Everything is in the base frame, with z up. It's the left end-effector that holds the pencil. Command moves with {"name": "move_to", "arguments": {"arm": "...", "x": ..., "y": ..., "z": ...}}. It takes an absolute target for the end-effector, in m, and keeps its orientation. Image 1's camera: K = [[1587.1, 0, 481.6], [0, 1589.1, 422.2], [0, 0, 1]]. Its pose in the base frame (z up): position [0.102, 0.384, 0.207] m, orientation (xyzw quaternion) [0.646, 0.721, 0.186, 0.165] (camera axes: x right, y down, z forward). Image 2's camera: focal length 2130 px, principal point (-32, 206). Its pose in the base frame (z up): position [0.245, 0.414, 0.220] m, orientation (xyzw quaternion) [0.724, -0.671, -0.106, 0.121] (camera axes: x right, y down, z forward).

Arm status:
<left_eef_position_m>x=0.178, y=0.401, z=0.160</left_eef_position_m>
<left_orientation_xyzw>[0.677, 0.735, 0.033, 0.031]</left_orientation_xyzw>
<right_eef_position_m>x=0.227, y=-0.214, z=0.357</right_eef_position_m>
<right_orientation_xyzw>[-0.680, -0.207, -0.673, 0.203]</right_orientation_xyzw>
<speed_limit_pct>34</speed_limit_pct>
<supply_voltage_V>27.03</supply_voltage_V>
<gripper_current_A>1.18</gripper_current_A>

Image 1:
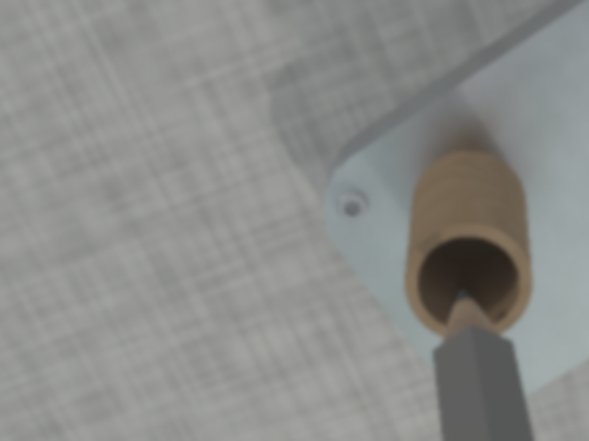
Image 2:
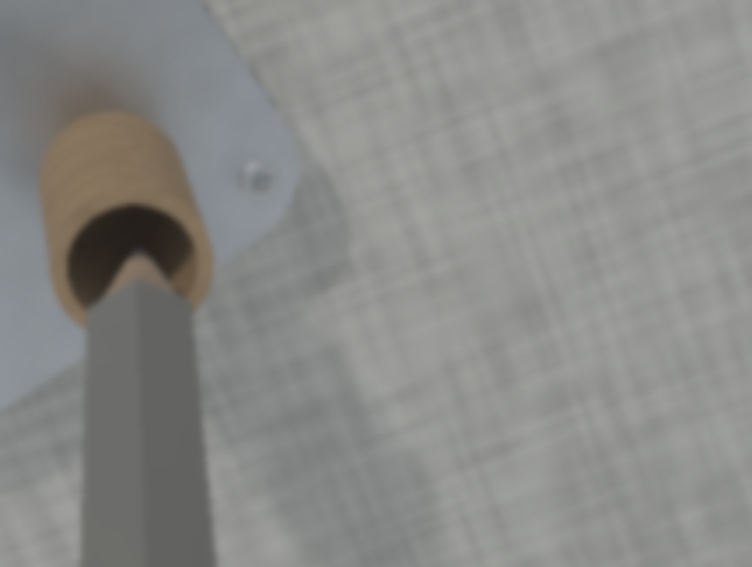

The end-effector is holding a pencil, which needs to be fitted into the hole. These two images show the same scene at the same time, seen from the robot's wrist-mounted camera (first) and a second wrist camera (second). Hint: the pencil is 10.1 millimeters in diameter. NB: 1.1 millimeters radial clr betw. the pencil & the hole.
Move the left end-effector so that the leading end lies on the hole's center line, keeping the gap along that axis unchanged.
{"name": "move_to", "arguments": {"arm": "left", "x": 0.177, "y": 0.402, "z": 0.160}}
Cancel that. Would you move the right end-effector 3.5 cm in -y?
{"name": "move_to", "arguments": {"arm": "right", "x": 0.227, "y": -0.249, "z": 0.357}}
